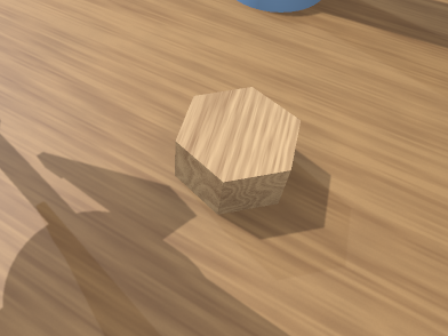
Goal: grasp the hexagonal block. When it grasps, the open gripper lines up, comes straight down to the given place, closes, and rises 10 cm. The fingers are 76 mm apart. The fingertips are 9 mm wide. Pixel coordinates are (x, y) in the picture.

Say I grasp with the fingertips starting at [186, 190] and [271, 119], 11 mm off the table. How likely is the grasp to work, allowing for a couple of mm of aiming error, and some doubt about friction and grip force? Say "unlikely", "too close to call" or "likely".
likely
